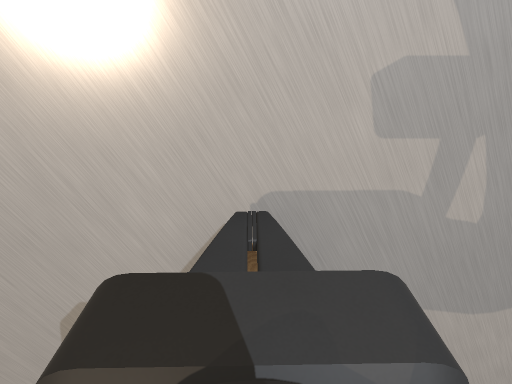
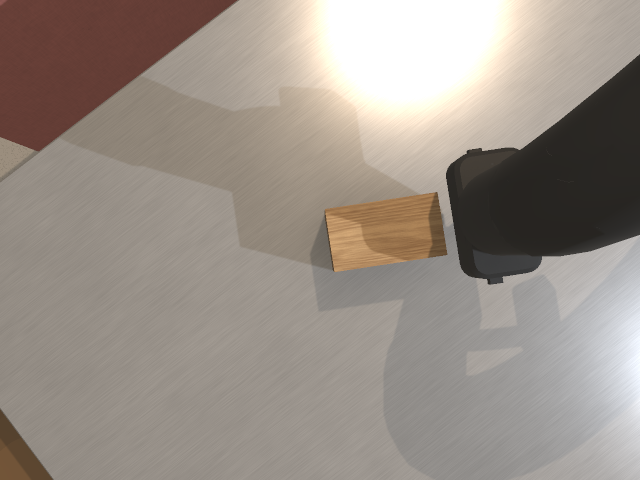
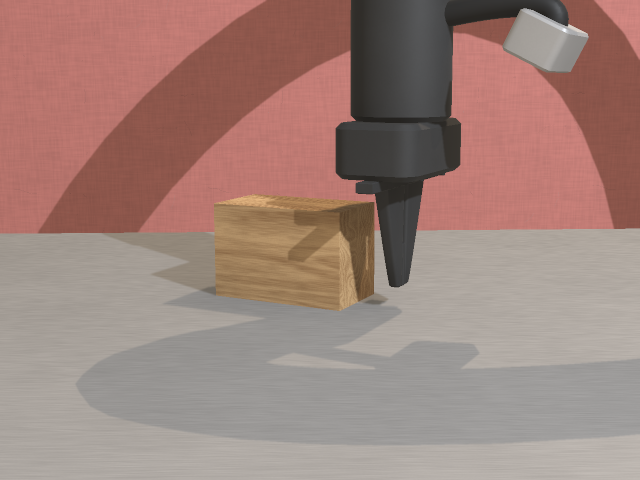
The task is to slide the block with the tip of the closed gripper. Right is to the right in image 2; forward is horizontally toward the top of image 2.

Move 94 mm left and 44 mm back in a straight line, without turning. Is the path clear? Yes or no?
No
